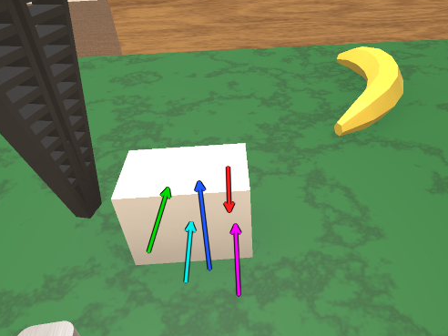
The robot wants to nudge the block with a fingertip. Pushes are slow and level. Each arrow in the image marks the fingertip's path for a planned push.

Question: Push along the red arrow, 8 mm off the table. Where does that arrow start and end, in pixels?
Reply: From (228, 167) to (229, 210)

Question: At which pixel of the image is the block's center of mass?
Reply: (190, 203)

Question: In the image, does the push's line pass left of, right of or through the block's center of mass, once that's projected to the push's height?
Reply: Right of it

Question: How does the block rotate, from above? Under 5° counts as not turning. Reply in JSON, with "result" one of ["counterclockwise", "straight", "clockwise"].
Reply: {"result": "clockwise"}
